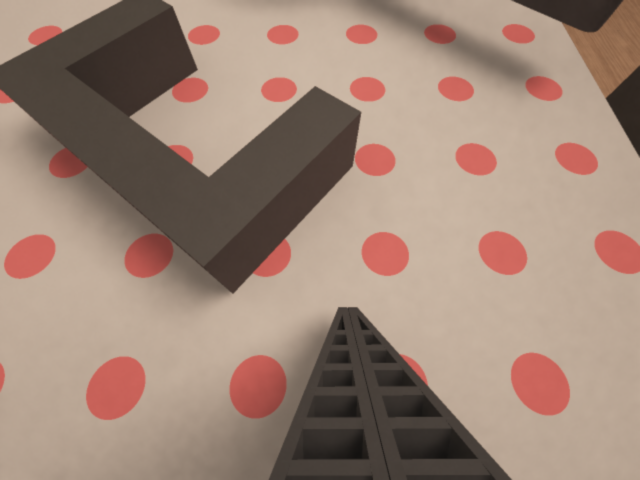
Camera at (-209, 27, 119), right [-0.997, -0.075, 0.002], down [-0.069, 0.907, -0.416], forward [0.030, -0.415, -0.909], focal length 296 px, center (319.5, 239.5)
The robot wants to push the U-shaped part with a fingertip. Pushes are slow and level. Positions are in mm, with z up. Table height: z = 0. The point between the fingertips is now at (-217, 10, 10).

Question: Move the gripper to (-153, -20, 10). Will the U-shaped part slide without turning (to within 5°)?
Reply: No

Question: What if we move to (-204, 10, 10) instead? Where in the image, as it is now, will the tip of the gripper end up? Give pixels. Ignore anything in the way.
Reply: (309, 321)
